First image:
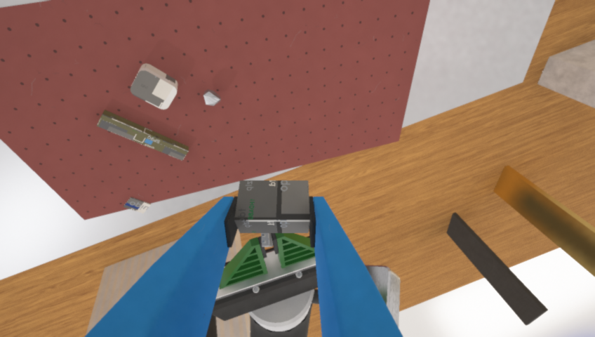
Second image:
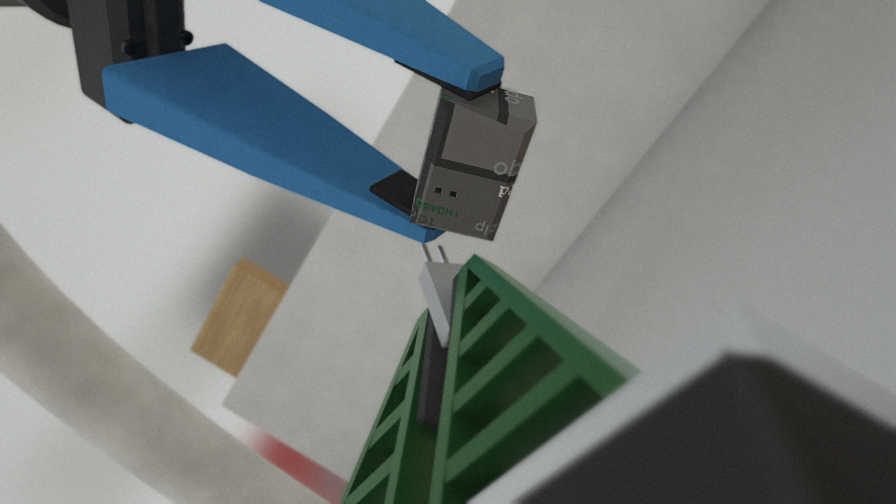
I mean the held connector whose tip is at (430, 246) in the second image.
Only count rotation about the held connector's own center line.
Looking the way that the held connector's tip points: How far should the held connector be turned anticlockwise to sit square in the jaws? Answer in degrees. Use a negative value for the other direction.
-13
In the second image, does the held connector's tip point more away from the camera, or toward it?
Away
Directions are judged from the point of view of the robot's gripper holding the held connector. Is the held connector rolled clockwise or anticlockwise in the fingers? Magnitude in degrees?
Anticlockwise, 13°
